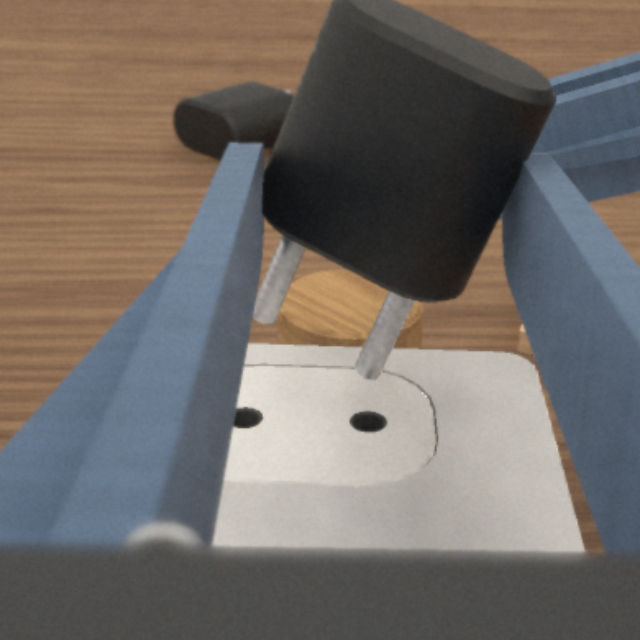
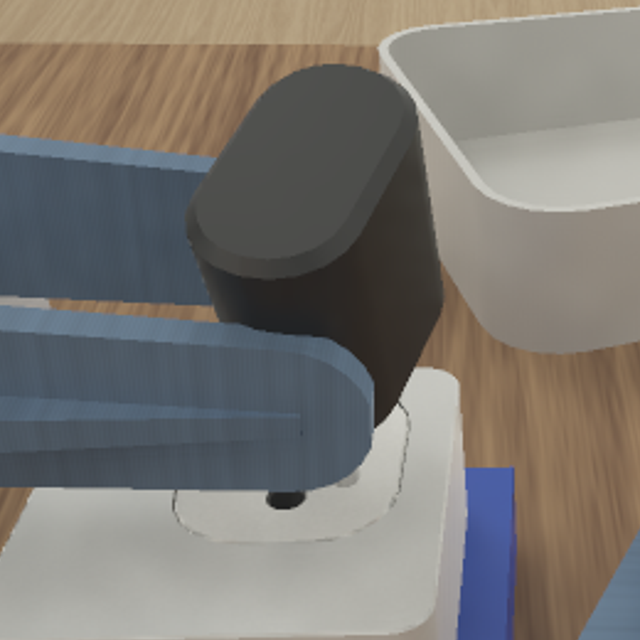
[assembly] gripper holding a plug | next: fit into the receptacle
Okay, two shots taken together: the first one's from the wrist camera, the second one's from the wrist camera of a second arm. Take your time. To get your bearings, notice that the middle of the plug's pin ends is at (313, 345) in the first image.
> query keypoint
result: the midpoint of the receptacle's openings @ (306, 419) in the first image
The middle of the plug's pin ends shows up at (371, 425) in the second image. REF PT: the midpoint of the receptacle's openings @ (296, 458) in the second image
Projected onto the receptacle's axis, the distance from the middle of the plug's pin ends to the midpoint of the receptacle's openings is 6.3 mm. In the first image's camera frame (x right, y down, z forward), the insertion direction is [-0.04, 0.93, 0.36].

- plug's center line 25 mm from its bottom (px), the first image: (371, 213)
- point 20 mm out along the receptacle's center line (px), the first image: (308, 303)
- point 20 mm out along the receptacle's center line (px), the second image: (279, 345)
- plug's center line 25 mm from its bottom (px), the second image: (344, 318)
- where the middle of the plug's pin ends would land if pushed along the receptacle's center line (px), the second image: (375, 459)
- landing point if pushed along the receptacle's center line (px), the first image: (312, 379)
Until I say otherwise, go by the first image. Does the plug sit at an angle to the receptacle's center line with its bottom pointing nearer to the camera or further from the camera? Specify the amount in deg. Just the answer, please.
further, 1.8°
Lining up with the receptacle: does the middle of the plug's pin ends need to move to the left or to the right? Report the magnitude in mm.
left, 0.9 mm
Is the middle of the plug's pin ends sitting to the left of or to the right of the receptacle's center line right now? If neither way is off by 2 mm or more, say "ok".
ok
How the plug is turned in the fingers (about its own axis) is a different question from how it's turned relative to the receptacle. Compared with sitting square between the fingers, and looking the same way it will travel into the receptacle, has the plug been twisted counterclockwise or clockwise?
clockwise
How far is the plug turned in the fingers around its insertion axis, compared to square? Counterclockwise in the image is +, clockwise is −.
-19.6°
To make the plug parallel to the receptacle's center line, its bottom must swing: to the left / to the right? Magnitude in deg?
right, 19.6°
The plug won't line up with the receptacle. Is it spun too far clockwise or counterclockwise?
It's spun 18.1° too far clockwise.
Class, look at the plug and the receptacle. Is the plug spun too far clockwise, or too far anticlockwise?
clockwise
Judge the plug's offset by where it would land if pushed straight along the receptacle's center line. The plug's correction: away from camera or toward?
Toward the camera.
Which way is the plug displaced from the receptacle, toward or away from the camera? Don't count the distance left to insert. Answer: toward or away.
away
